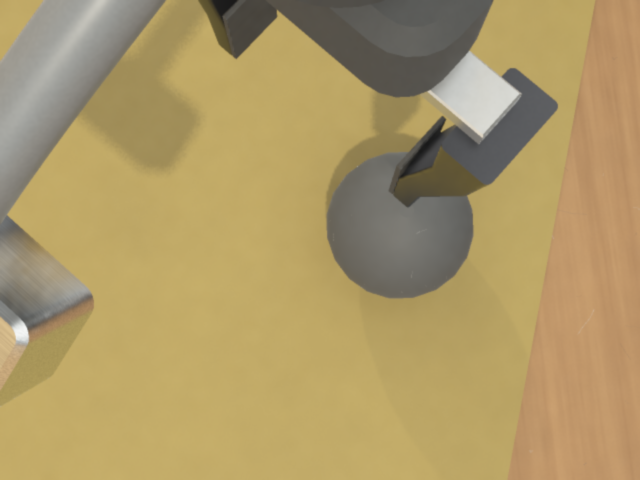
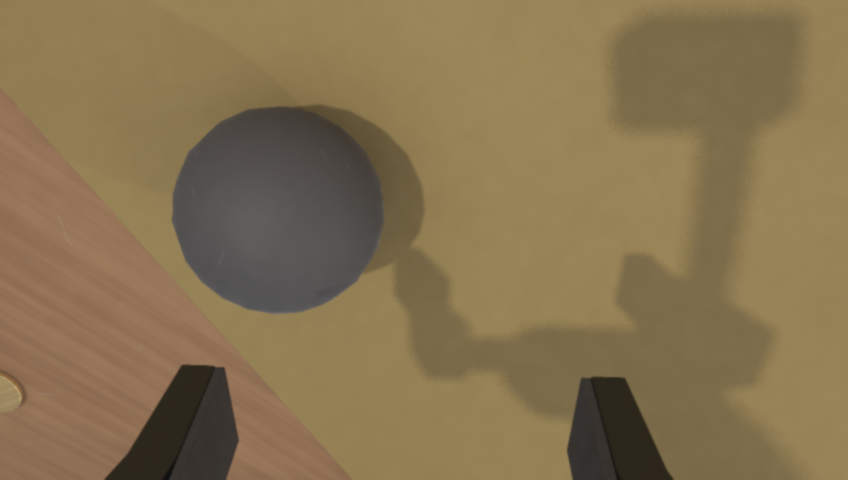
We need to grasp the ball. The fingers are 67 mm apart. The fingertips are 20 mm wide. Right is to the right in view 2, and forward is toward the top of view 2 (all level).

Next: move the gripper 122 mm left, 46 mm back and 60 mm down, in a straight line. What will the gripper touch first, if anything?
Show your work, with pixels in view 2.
Path of the gripper's tip: (402, 409) to (26, 362)
Height above the table: 104 mm to 45 mm
Nothing is in the way.
Answer: Nothing
